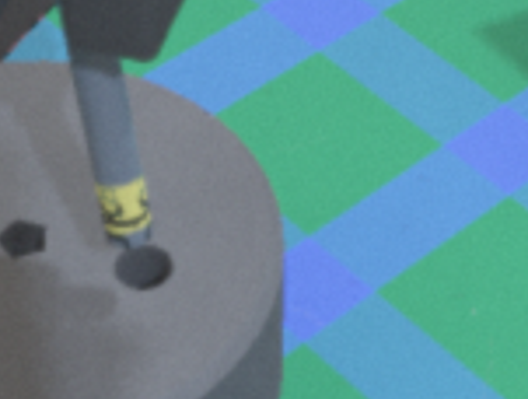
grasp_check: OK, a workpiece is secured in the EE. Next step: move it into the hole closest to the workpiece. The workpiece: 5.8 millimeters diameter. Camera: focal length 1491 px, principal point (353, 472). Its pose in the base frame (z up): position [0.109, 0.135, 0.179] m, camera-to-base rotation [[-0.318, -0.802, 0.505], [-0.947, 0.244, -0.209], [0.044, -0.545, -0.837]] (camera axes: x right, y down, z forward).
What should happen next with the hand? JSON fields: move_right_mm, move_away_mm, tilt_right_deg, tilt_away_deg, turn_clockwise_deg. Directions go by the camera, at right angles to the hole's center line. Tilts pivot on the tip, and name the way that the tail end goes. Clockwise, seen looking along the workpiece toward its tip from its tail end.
{"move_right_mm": 1.2, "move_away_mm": 4.5, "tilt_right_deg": 4, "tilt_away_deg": -12, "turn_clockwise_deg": 0}
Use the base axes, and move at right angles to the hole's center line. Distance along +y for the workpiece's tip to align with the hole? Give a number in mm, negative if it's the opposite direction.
-1.9
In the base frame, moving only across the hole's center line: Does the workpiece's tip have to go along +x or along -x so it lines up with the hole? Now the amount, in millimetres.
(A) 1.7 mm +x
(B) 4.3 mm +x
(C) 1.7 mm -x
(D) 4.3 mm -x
B
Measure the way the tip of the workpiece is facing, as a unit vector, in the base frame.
[-0.21, -0.03, -0.98]
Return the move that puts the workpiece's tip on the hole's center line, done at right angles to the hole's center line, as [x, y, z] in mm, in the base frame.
[4.3, -1.9, 0.0]
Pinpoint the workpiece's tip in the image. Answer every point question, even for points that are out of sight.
(130, 237)
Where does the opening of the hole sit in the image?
(143, 267)
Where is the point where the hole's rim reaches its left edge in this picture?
(113, 269)
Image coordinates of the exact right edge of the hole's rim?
(173, 264)
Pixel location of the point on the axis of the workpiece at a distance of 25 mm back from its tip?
(94, 56)
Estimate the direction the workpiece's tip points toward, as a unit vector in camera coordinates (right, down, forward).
[0.05, 0.69, 0.72]
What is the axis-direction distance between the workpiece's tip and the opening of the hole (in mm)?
10.9 mm
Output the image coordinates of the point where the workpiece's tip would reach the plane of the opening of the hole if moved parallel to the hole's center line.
(137, 294)
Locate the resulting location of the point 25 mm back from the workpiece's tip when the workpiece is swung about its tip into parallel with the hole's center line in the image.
(111, 82)
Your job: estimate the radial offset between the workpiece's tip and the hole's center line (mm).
4.7 mm
